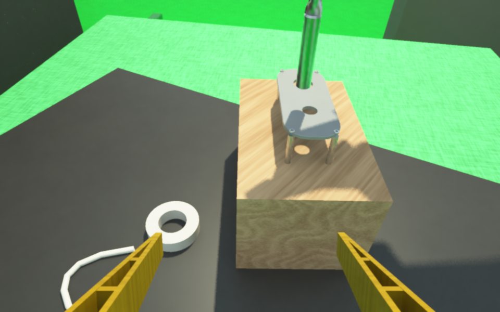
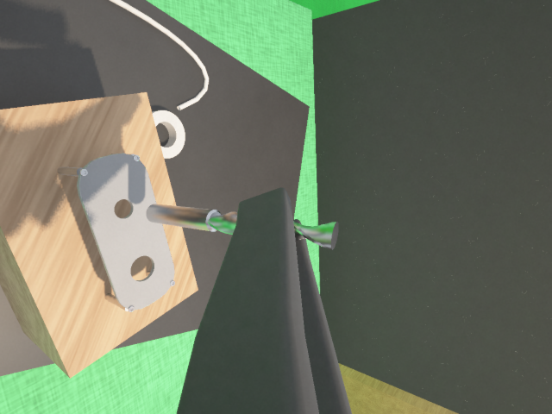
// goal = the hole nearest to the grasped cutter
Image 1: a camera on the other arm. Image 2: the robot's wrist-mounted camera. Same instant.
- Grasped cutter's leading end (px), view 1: (303, 86)
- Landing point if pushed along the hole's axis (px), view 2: (136, 209)
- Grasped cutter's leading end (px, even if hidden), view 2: (153, 213)
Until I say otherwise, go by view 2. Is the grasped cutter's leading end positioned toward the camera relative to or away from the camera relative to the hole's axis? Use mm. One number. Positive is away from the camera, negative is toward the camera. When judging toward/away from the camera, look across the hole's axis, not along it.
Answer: +8.4
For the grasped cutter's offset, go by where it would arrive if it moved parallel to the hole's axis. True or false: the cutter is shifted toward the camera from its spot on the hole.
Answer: False
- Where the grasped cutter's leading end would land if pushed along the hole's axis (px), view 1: (299, 107)
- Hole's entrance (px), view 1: (309, 110)
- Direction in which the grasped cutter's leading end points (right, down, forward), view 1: [-0.01, 0.73, 0.69]
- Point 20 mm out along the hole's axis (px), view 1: (313, 88)
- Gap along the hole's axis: 19.1 mm
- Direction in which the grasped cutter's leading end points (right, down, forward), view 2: [-0.80, -0.06, 0.60]
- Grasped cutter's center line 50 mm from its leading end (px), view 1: (312, 20)
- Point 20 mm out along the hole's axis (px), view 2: (141, 212)
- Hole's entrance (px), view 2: (123, 209)
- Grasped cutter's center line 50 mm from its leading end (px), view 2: (209, 220)
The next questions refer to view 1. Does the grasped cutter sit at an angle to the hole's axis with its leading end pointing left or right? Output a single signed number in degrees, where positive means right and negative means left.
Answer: +1.1
